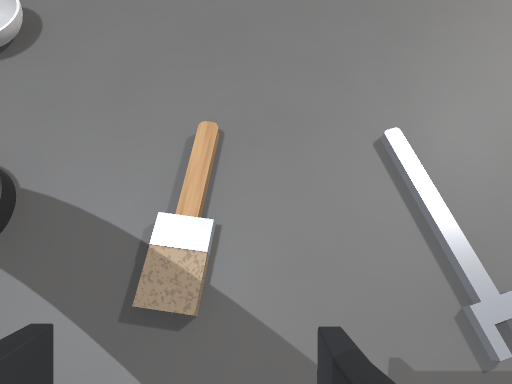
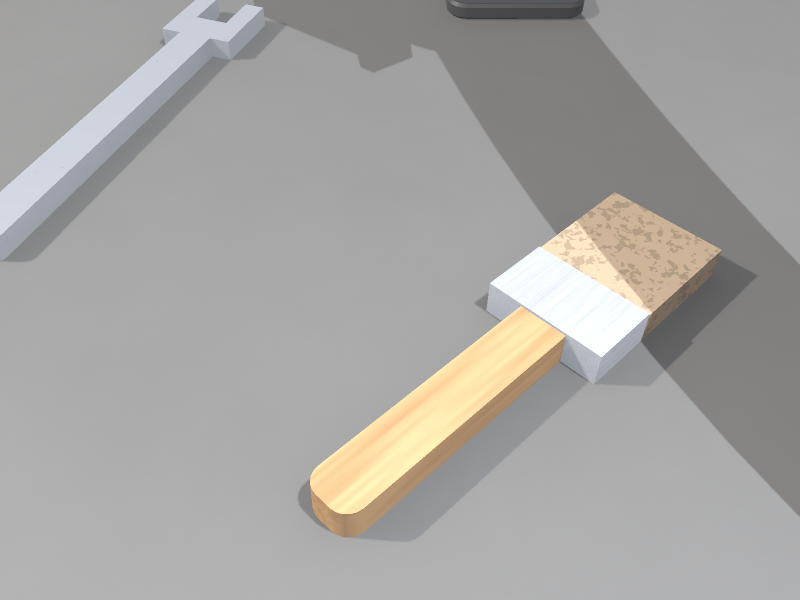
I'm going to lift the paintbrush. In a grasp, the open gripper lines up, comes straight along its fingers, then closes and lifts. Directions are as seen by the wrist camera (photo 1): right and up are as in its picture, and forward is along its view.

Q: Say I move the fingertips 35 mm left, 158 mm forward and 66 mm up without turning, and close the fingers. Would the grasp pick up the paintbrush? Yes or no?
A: No
